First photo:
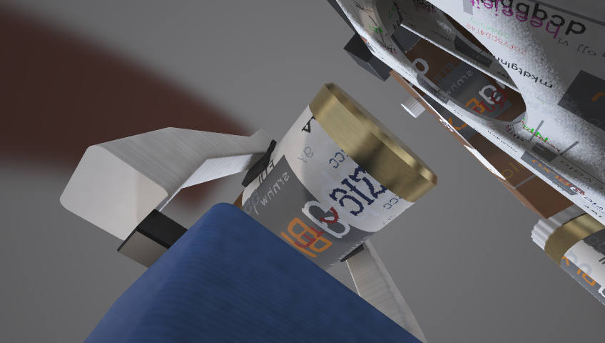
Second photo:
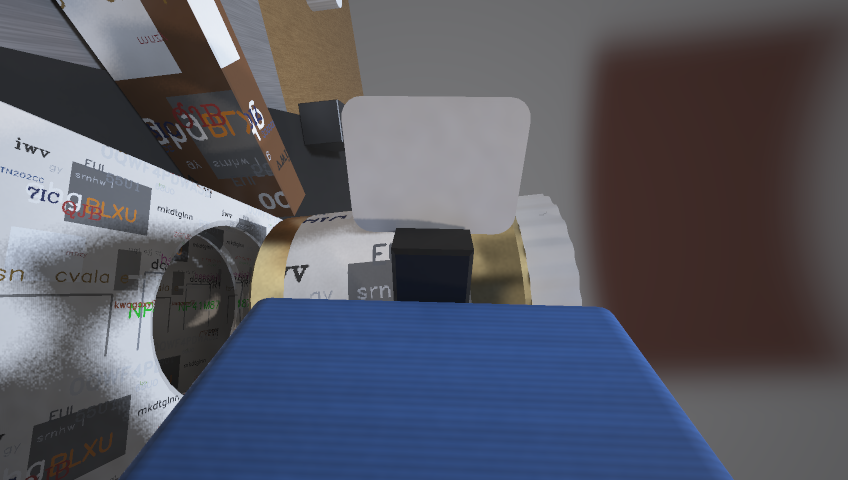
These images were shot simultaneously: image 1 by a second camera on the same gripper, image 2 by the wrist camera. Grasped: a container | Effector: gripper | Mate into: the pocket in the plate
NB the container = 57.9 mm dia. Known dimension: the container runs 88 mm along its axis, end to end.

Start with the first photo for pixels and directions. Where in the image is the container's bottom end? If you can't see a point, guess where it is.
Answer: x=383, y=127
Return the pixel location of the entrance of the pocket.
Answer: x=433, y=65
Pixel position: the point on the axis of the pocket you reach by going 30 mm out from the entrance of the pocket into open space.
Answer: x=368, y=129
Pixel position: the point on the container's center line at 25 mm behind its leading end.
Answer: x=341, y=170
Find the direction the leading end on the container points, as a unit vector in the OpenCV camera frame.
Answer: [0.61, -0.69, -0.40]
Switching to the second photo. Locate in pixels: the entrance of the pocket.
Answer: x=235, y=308
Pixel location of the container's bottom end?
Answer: x=298, y=297
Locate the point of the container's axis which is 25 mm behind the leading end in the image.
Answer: x=364, y=291
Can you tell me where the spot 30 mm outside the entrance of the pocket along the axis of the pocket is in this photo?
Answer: x=312, y=304
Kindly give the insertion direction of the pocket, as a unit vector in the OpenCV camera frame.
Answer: [-0.99, 0.07, 0.08]
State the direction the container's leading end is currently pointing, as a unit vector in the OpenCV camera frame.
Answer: [-0.99, 0.10, 0.09]
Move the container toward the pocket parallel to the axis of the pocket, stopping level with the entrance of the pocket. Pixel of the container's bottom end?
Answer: x=231, y=300
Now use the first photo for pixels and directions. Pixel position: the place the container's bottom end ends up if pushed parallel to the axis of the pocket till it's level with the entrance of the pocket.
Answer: x=439, y=73
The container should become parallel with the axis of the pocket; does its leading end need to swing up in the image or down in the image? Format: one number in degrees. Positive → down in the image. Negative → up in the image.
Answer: 2
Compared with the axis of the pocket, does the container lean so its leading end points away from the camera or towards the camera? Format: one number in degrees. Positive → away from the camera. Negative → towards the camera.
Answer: -1
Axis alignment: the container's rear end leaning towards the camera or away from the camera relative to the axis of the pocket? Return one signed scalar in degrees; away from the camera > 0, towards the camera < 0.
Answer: 1
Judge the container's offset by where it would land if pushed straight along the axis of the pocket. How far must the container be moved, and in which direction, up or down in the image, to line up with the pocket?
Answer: 3.4 mm up
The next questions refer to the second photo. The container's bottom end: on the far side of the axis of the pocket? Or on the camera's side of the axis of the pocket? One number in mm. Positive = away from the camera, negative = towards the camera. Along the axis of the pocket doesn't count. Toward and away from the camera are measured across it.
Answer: -2.4
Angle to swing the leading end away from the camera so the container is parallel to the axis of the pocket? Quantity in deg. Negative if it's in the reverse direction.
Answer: -1
